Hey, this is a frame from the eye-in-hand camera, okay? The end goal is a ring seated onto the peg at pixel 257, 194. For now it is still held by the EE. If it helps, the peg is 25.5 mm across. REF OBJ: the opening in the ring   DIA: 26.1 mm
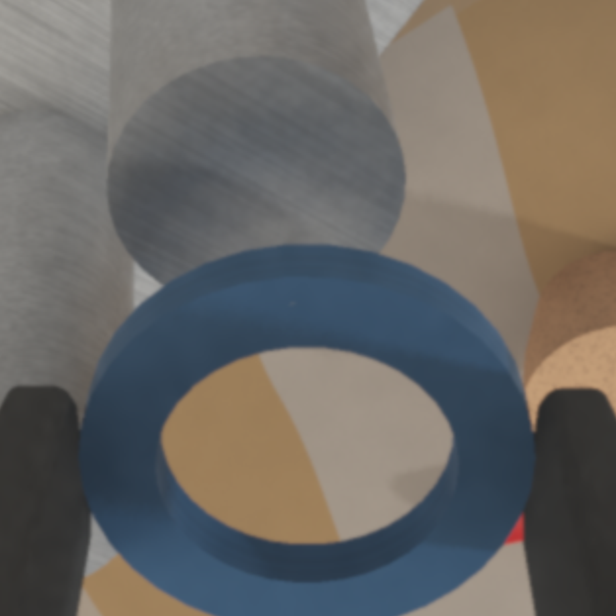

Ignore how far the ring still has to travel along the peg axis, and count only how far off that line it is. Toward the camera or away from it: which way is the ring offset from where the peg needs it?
Away
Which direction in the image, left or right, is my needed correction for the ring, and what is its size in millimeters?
Left, 2 mm
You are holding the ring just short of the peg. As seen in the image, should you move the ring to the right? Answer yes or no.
No
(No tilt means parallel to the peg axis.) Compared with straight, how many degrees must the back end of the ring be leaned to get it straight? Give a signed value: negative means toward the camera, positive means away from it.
+7.0°
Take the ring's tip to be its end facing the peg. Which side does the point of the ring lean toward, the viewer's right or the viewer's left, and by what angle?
The viewer's right, 4.6°
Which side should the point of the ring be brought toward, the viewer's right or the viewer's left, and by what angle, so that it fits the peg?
The viewer's left, 4.6°
